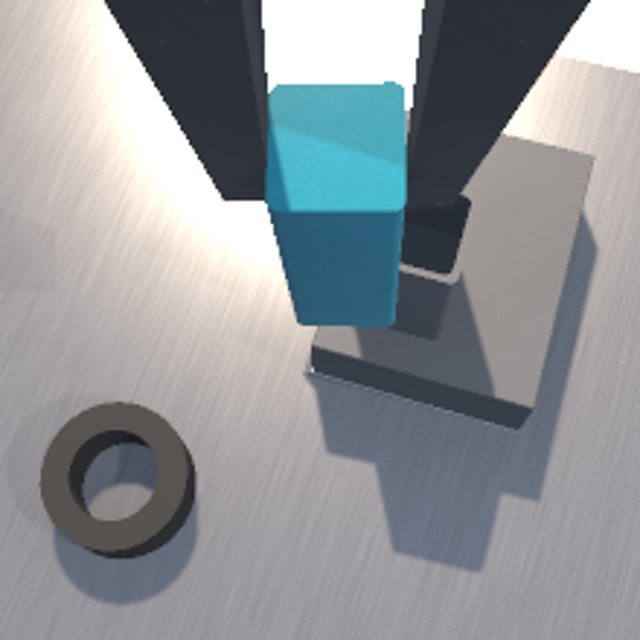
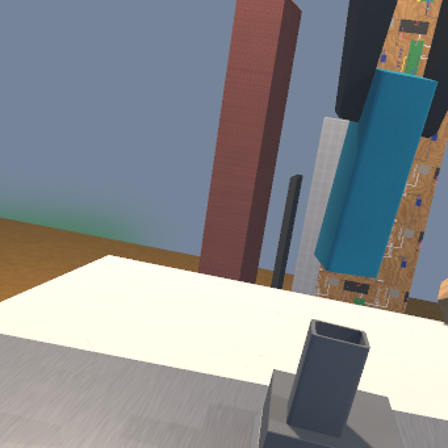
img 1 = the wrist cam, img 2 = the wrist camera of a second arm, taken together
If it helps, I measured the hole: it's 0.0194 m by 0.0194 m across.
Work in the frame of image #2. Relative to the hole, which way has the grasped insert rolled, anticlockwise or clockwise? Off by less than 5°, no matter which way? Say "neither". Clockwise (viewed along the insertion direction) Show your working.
Across its tip, its midline runs from [319, 262] to [369, 269]
Matched to the hole, that would run from [318, 259] to [370, 271]
So it's rolled about 15° anticlockwise
=> anticlockwise

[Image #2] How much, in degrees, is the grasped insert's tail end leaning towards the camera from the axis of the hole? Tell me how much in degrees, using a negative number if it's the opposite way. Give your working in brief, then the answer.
If it were straight, the grasped insert would be seen about 80° from end-on
It's seen about 74° from end-on
Its tail end leans 80 - 74 = 6° nearer to the camera, so its tip points further from the camera
=> +6

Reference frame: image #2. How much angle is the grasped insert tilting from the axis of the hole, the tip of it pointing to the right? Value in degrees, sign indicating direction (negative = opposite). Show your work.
Tip at [344, 265]
50 mm back along its center line: [388, 113]
If it were straight, that would be at [388, 113]
The difference has a component of 0.1 px to the right
At about 3.26 px/mm, that's 0.1 / 3.26 = 0.0 mm
Its tail end leans asin(0.0 / 50) = 0° that way
=> 0

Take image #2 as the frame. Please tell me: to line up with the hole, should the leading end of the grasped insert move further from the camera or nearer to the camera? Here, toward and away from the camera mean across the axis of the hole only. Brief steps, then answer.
Image #2: tip at [344, 265], hole at [339, 332]
Image #1: tip at [346, 279], hole at [418, 225]
Let g be the gap along the axis, d the offset away from image #2's camera, and s the offset to the right in image #2
s ≈ -5.1 mm
In image #2 it looks 22.3 mm out along the axis: 0.96 g + 0.27 d = 22.3
In image #1 it looks -12.0 mm out along the axis: 0.42 g + 0.89 d - 0.19 s = -12.0
Solving: g = 31.5 mm, d = -29.4 mm
=> further
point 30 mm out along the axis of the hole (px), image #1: [431, 160]
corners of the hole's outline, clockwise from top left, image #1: [387, 176], [473, 198], [451, 277], [363, 253]
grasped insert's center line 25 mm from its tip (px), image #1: [342, 235]
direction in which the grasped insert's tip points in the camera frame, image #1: [0.12, 0.26, 0.96]
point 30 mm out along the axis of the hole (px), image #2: [361, 258]
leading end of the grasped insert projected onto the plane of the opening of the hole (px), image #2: [320, 350]
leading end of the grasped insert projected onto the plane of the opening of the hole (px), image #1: [343, 334]

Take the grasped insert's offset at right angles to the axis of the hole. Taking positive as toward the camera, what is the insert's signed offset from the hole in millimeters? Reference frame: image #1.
+27.0 mm

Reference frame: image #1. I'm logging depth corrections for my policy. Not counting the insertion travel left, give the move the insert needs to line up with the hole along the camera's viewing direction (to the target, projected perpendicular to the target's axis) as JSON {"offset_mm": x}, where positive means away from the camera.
{"offset_mm": 27.0}

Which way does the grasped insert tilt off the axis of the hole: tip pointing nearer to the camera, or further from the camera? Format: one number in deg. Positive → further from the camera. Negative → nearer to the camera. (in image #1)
+6
